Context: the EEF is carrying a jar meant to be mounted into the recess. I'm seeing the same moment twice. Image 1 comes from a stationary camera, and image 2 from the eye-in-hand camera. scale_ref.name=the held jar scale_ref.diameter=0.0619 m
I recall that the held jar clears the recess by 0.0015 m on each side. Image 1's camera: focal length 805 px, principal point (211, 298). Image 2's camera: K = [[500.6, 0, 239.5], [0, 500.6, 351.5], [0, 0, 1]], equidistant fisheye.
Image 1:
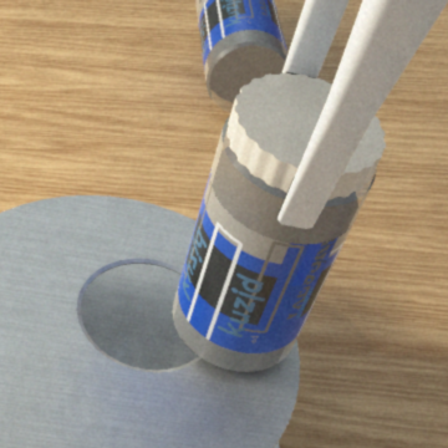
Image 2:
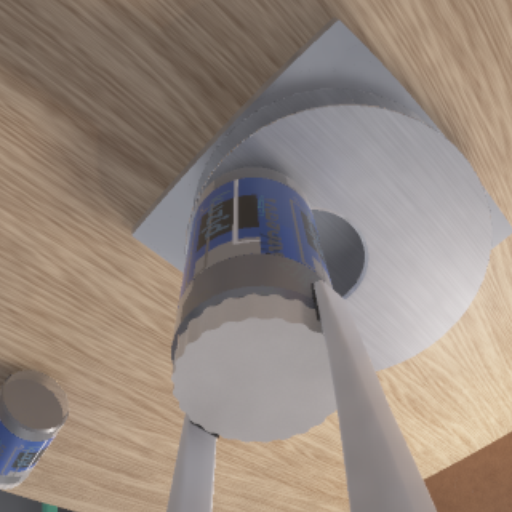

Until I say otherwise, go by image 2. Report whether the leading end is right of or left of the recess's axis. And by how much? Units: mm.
Left, 27.1 mm

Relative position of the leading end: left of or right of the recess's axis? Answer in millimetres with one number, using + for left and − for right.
27.1

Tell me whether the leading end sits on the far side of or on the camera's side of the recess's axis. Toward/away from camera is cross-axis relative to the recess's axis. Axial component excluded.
Camera's side

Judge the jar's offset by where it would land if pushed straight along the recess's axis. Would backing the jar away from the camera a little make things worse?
No

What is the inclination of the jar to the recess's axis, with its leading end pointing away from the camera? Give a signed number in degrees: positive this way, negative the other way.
-1
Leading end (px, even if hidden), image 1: (234, 321)
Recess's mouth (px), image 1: (149, 312)
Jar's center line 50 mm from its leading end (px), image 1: (260, 252)
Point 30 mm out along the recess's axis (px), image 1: (160, 271)
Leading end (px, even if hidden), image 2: (253, 220)
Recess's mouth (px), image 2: (308, 262)
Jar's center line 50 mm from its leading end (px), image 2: (255, 270)
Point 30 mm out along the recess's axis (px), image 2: (314, 292)
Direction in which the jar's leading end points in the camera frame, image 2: [0.00, -0.66, 0.75]
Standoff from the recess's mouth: 2.5 mm
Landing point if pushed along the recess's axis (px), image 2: (252, 218)
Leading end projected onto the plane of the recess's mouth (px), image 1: (233, 324)
